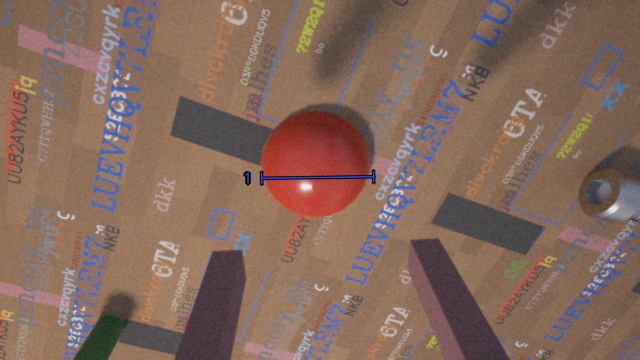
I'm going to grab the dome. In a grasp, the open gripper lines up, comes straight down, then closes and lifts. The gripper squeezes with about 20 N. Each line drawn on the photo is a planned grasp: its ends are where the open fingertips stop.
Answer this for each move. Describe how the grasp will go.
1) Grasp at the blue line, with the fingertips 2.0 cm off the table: It slips out of the fingers as they lift.
